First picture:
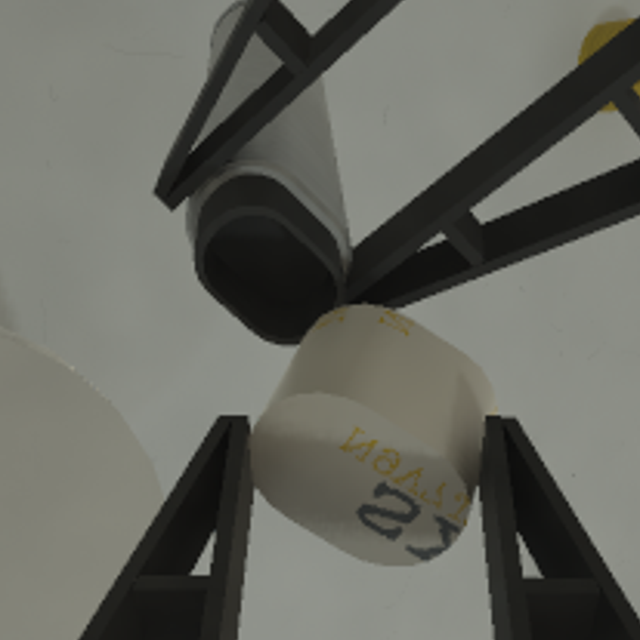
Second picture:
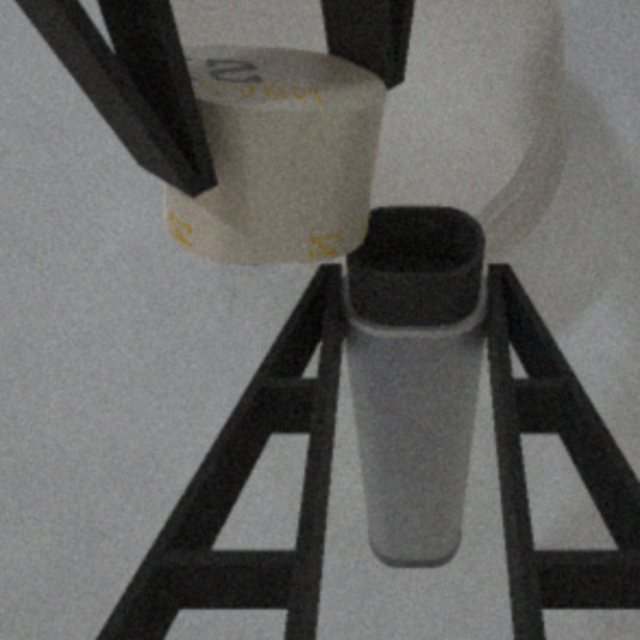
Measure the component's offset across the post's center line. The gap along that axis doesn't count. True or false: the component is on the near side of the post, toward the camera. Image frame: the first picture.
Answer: False

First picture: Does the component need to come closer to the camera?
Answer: Yes.

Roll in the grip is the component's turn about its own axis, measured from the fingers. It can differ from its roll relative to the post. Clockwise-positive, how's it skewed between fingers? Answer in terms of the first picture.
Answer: +30°

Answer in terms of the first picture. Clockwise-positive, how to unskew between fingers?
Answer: -30°

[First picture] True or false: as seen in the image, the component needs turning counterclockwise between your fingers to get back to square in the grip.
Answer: True

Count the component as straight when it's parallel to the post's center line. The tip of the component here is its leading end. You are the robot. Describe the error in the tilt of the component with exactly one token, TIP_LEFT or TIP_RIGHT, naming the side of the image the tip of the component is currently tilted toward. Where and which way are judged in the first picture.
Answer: TIP_RIGHT

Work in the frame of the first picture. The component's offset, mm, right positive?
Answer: 13 mm

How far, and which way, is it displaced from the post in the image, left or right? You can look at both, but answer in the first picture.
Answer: 13 mm right

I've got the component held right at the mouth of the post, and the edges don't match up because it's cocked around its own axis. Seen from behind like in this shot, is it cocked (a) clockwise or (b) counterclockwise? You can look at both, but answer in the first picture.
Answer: b

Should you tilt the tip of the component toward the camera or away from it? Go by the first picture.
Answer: away
